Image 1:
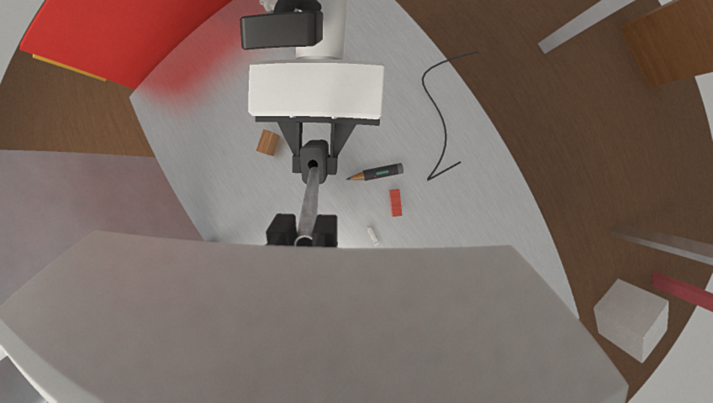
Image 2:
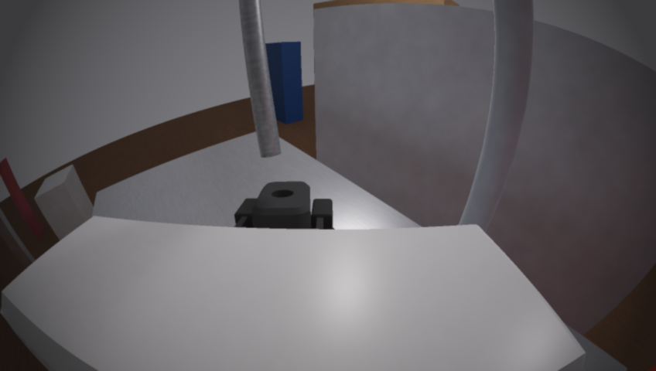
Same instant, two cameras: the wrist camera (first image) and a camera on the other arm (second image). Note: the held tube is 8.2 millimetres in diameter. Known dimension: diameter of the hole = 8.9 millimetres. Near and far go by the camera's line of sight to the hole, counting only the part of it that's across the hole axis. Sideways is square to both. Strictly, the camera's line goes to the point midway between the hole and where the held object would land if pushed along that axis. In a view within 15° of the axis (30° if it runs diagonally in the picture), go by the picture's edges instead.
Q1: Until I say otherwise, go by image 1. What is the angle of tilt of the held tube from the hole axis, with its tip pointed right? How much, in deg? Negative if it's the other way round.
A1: -4.9
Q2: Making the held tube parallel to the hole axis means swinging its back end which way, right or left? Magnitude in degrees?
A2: Left, 4.9°
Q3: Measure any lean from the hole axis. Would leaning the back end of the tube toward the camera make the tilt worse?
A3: Yes
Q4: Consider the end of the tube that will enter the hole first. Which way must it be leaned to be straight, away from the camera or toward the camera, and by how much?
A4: Toward the camera, 5.3°
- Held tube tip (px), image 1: x=314, y=171
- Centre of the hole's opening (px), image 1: x=312, y=164
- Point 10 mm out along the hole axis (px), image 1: x=310, y=167
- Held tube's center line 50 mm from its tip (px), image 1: x=311, y=191
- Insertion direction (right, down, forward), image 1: [0.01, -0.37, 0.93]
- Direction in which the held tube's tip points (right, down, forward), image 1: [-0.11, -0.34, 0.93]
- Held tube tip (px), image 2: x=271, y=154
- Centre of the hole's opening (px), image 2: x=282, y=193
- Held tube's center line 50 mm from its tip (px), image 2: x=252, y=27
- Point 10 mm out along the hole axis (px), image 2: x=280, y=168
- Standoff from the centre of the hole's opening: 15.1 mm
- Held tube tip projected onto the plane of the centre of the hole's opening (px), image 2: x=273, y=191
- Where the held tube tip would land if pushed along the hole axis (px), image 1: x=317, y=167
